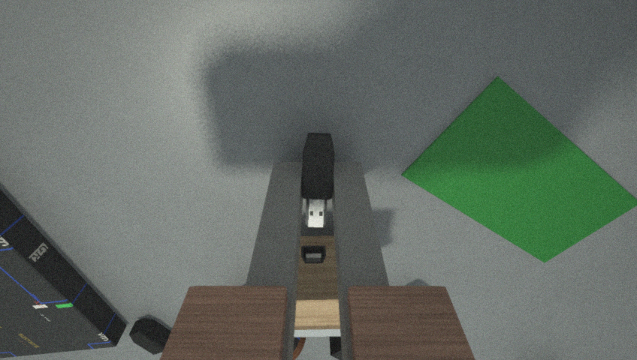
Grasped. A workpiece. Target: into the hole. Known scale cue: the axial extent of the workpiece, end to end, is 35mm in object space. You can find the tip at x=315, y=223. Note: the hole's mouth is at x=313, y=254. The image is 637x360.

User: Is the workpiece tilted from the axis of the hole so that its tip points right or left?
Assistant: left
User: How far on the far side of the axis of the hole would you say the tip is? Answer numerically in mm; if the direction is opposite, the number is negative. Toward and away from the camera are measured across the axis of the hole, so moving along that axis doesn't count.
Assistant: 0
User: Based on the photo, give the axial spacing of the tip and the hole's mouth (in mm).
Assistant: 17
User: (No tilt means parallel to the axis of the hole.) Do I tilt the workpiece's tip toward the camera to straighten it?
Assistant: No.
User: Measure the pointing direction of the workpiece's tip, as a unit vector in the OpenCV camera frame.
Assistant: [-0.04, 0.96, 0.26]
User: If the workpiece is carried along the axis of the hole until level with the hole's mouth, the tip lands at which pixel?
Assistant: x=315, y=253
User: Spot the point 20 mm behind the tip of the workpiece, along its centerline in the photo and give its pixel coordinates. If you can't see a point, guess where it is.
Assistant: x=317, y=174
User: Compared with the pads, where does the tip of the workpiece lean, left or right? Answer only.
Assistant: left
